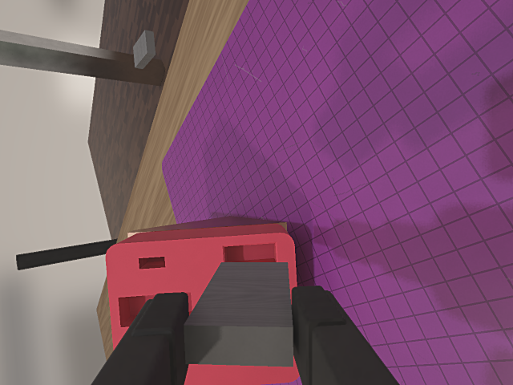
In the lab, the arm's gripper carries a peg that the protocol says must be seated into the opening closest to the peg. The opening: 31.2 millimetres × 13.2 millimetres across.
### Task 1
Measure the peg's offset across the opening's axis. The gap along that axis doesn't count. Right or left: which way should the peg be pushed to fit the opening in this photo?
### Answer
It should be pushed to the left.
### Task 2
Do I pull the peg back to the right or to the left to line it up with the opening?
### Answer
left
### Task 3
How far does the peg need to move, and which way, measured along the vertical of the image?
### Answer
5.5 mm toward the bottom
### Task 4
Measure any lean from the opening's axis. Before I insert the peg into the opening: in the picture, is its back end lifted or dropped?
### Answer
Dropped
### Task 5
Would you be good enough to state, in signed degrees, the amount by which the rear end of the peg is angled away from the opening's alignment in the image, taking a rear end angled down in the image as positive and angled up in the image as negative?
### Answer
+3°
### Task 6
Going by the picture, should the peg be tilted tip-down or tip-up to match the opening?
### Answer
tip-down
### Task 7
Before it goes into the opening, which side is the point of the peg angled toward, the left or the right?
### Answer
It's angled toward the right.
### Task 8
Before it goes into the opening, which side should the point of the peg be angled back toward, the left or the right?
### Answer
It should be angled back toward the left.
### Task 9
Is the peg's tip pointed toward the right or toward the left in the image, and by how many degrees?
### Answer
Toward the right, 6°
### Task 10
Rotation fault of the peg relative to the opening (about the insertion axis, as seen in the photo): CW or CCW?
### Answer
CW
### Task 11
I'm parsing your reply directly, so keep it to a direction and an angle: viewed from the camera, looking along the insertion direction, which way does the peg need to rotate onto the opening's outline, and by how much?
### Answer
counterclockwise 2°
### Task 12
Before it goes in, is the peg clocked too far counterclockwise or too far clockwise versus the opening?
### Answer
clockwise
